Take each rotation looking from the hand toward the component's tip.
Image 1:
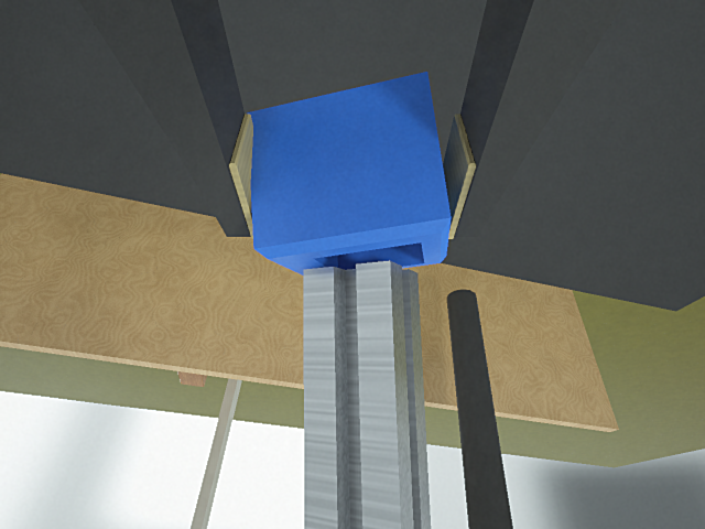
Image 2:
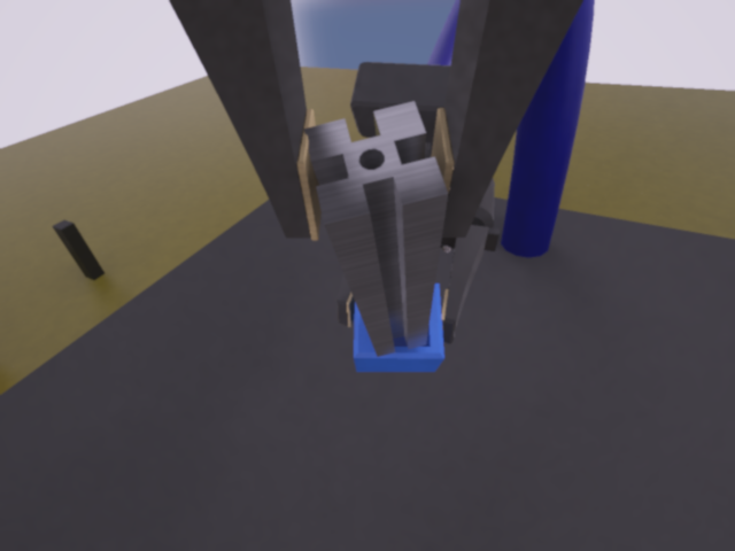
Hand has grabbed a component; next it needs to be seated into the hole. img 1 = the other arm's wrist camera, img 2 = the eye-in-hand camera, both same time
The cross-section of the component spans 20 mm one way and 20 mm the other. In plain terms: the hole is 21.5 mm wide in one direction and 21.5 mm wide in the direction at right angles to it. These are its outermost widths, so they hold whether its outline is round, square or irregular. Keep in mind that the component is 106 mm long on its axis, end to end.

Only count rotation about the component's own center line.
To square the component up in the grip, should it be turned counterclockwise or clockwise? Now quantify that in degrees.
13 degrees clockwise
